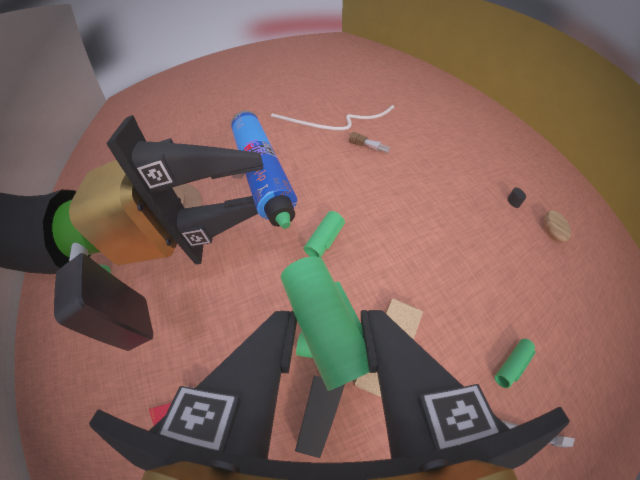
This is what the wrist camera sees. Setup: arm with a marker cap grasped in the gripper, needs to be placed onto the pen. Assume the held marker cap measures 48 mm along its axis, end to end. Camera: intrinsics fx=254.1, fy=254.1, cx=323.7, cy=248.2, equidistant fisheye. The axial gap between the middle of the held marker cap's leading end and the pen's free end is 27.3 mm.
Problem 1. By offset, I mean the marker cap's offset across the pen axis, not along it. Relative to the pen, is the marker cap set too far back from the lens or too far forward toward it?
Too far forward toward the lens, 3 mm.
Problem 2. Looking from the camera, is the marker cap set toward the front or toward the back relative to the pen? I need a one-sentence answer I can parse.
It is set toward the front.
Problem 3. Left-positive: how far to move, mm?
-1 mm
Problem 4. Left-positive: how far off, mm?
1 mm
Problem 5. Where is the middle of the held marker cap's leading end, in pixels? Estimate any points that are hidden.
(302, 270)
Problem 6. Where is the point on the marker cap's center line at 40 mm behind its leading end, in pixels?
(343, 360)
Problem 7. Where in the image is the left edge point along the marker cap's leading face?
(281, 279)
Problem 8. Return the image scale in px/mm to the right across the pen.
2.1
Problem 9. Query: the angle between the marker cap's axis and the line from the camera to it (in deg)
63 degrees
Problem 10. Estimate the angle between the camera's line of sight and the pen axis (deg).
52 degrees
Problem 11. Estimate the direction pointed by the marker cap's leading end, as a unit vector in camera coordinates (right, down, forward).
[-0.40, -0.77, 0.50]
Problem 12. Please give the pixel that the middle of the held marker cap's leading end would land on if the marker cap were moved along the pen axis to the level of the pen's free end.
(282, 222)
